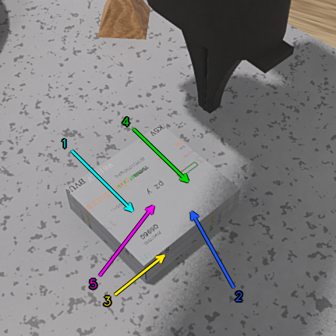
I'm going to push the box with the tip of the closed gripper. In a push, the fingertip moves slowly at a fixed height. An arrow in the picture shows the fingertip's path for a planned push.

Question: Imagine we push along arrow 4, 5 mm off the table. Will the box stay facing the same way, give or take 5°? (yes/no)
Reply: no
